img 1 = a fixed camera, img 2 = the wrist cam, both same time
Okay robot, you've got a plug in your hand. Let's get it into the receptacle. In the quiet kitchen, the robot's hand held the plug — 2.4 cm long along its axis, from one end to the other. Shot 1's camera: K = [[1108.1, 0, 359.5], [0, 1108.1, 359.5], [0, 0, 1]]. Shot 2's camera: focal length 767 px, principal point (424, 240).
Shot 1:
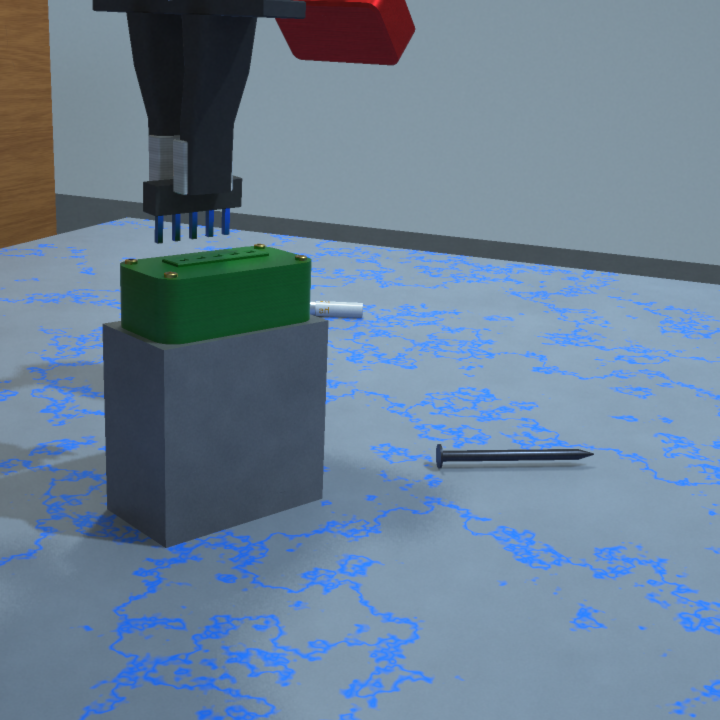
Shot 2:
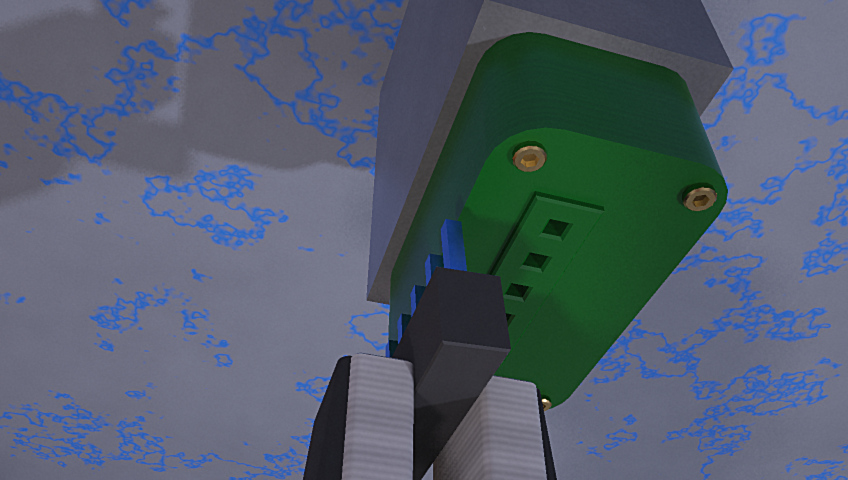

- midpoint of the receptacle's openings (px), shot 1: (216, 255)
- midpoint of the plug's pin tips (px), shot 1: (192, 238)
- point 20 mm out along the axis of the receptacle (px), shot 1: (217, 205)
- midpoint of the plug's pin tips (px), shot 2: (419, 290)
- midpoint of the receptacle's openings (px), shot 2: (517, 292)
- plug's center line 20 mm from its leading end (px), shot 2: (426, 400)
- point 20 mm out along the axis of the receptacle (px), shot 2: (528, 394)
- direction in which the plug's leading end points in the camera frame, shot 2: [-0.05, -0.75, 0.66]
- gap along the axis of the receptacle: 4.0 mm
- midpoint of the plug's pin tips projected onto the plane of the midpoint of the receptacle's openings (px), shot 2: (419, 271)
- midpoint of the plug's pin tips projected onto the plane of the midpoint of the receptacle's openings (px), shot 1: (192, 248)

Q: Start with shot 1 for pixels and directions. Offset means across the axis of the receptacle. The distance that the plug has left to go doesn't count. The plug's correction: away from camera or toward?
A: Toward the camera.

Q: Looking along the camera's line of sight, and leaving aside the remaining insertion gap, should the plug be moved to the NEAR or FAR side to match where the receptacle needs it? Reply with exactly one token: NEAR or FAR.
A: NEAR

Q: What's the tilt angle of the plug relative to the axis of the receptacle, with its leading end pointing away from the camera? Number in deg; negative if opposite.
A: 3
